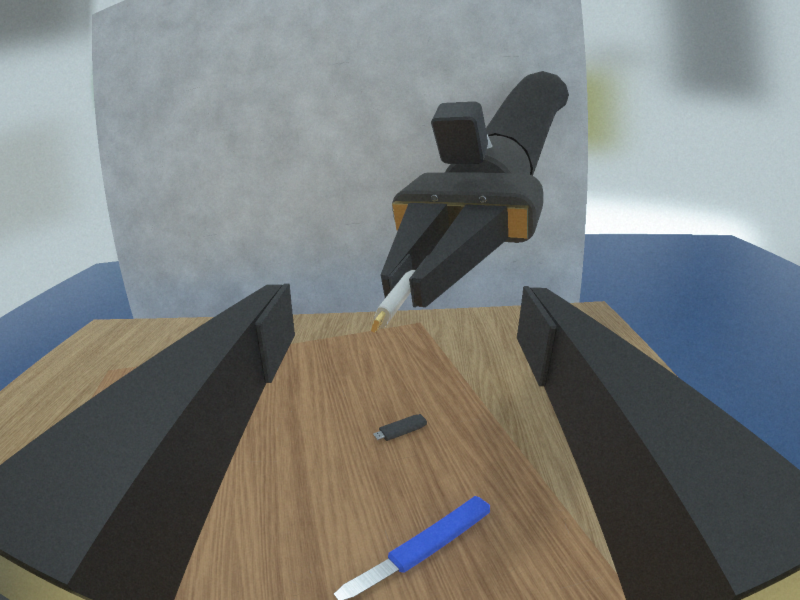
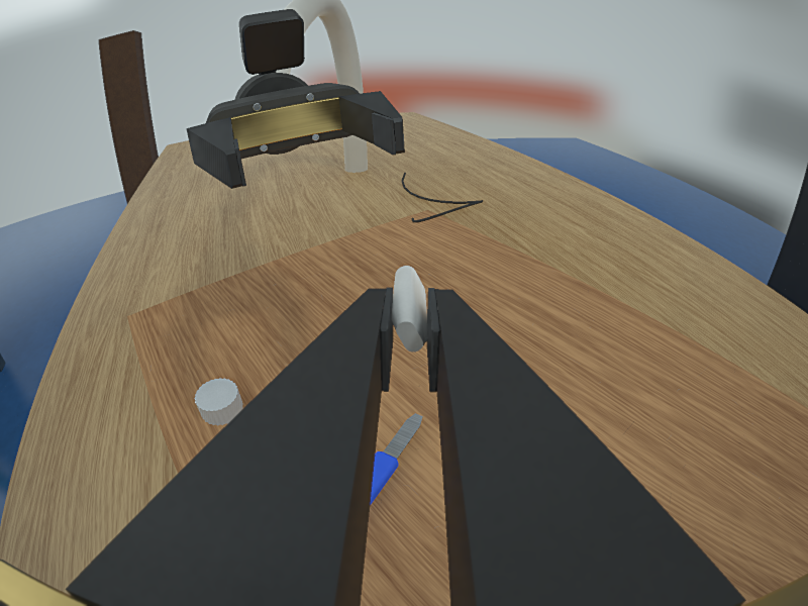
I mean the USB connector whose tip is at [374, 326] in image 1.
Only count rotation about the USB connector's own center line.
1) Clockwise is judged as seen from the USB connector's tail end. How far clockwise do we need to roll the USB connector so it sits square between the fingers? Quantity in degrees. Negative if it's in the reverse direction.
27
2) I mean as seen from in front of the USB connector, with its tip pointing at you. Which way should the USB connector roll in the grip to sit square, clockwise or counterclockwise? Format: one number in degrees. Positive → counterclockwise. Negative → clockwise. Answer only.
27
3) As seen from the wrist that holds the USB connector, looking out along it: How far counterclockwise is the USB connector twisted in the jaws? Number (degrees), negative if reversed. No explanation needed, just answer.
27
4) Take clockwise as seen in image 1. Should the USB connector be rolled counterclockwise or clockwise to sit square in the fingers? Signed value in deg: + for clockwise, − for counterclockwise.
-27
